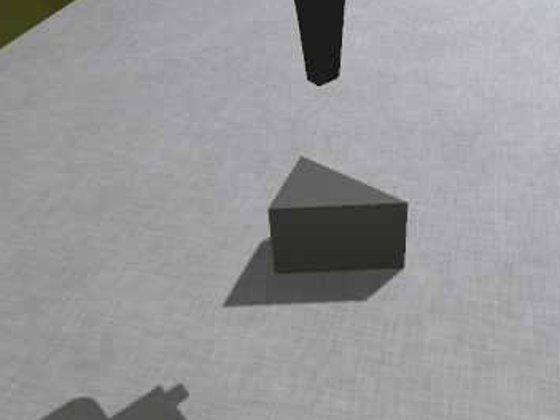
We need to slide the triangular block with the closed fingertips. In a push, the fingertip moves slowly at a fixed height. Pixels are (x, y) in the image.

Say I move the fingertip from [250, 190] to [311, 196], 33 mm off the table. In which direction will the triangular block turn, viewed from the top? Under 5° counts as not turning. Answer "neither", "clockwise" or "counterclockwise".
clockwise
